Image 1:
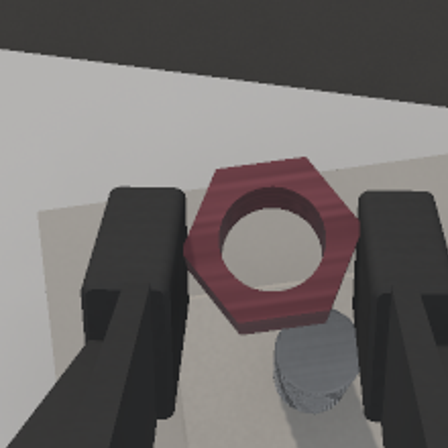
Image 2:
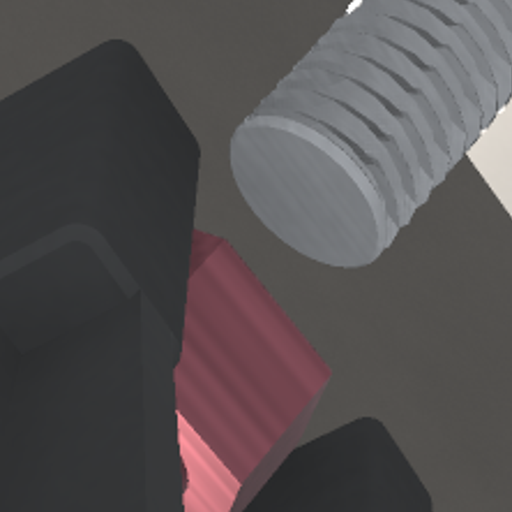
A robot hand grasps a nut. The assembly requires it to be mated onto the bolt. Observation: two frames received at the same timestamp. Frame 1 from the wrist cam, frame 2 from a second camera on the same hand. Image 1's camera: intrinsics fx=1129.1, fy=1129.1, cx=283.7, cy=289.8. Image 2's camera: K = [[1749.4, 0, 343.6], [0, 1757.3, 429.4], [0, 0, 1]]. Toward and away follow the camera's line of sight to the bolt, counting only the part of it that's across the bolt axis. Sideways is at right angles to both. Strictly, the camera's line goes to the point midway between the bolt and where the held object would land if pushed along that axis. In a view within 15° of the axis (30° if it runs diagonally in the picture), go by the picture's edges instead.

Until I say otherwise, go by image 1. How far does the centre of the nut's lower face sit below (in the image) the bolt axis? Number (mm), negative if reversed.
-10
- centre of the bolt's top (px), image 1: (319, 350)
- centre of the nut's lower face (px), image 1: (272, 256)
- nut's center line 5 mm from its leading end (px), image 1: (272, 246)
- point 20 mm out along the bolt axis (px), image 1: (329, 321)
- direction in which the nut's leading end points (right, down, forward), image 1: [-0.01, 0.19, 0.98]
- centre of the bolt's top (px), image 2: (303, 198)
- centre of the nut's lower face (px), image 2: (201, 320)
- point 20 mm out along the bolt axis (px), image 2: (53, 479)
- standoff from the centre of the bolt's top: 3 mm
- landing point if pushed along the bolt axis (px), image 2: (237, 279)
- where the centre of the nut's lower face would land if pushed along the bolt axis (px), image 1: (272, 263)
